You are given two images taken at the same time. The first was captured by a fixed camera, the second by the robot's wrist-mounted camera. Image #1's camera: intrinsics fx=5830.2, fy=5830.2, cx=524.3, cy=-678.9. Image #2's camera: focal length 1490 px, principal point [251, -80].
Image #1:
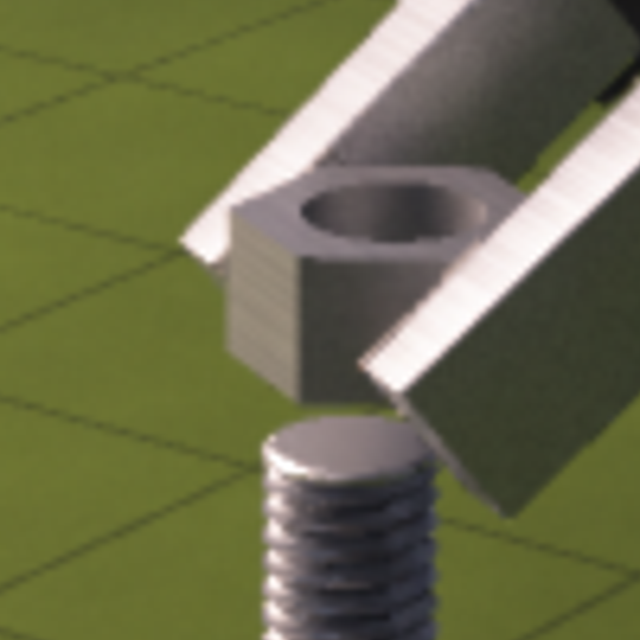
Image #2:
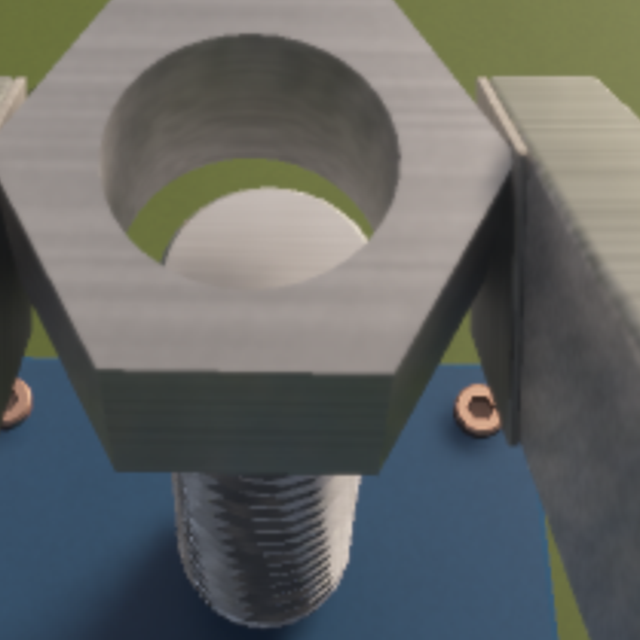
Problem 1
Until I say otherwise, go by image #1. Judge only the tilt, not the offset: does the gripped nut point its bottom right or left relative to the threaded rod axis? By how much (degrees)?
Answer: 0 degrees
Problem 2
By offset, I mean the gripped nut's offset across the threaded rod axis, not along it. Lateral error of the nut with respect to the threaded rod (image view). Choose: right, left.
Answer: Right
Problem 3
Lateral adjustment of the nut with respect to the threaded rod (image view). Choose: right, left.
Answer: Left
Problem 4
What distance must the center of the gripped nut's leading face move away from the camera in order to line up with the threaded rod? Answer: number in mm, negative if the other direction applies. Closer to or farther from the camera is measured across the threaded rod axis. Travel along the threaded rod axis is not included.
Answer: -0.4
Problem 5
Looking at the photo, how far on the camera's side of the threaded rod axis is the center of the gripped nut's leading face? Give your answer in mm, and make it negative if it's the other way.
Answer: -0.4
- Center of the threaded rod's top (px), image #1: [351, 443]
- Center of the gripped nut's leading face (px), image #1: [392, 357]
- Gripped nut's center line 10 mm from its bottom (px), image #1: [393, 250]
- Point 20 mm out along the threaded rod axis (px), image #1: [352, 229]
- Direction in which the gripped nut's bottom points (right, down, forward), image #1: [-0.01, 0.99, 0.17]
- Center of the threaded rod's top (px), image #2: [269, 282]
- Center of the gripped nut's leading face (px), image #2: [250, 271]
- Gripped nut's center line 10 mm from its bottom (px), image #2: [249, 187]
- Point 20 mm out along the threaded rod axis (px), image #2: [272, 115]
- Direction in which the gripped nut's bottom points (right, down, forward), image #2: [0.00, 0.66, 0.75]
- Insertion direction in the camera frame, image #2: [0.00, 0.66, 0.75]
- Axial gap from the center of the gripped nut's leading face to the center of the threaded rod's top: 7.9 mm
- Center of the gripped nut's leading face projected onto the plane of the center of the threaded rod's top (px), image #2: [250, 329]
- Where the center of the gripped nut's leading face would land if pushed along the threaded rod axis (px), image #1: [392, 442]
